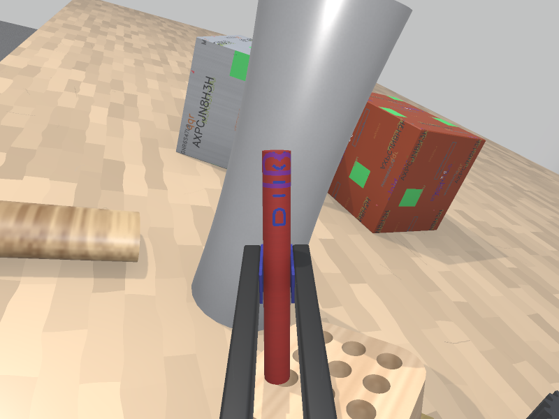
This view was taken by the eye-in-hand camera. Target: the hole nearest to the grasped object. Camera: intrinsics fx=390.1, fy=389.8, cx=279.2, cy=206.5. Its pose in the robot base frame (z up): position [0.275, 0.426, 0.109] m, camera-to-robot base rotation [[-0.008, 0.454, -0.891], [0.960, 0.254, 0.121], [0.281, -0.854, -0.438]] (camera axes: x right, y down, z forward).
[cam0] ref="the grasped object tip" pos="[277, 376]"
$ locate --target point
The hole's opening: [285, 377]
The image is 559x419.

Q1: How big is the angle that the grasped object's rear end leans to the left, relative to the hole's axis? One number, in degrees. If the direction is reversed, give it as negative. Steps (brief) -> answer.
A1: Leading end at [277, 376]
50 mm back along its center line: [276, 217]
If it were straight, that would be at [275, 220]
The difference has a component of 1.3 px to the right
At about 3.63 px/mm, that's 1.3 / 3.63 = 0.4 mm
Its rear end leans asin(0.4 / 50) = 0° that way
Answer: 0

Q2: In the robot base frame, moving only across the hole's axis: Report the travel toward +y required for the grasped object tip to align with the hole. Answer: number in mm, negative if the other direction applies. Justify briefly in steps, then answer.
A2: Move to the right ≈ 2.5 mm, along [-0.01, 0.96, 0.29]
Move further from the camera ≈ 0.0 mm, along [-0.98, 0.04, -0.19]
y: 2.5 × 0.96 + 0.0 × 0.04 = 2.4 mm
Answer: +2.4

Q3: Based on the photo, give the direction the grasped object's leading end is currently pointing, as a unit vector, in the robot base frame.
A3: [0.26, 0.27, -0.93]

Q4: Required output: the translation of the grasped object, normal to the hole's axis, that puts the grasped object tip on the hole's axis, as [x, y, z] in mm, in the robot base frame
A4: [0.0, 2.4, 0.7]

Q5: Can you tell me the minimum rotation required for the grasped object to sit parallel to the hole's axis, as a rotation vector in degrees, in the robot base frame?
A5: [0, 4, 1]

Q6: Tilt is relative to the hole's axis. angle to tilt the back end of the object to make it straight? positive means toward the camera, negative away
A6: +4°

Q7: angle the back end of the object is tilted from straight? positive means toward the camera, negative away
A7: -4°

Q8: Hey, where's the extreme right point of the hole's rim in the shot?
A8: [298, 377]

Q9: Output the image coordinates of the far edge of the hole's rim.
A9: [284, 368]

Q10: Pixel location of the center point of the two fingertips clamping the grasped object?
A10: [276, 257]

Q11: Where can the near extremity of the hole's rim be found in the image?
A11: [285, 386]

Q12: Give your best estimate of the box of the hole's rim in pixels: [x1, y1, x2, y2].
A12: [271, 368, 298, 386]

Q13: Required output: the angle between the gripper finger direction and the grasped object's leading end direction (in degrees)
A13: 102

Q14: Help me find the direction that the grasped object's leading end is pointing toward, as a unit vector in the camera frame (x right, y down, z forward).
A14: [0.00, 0.98, 0.21]

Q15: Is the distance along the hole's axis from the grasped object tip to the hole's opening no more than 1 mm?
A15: Yes

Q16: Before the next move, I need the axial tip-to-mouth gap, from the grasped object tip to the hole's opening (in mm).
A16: 0.4

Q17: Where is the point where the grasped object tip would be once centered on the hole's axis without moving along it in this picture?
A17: [285, 376]
